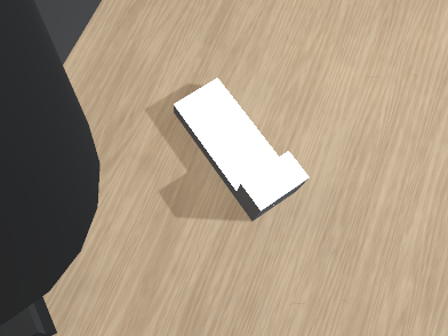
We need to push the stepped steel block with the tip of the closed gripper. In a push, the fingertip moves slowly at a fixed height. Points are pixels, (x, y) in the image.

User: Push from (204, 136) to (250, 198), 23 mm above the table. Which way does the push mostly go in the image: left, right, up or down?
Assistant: down

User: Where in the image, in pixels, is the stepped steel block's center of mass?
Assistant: (242, 155)

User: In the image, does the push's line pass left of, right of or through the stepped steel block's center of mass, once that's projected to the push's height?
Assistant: Left of it

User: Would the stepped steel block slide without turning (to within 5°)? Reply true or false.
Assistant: false
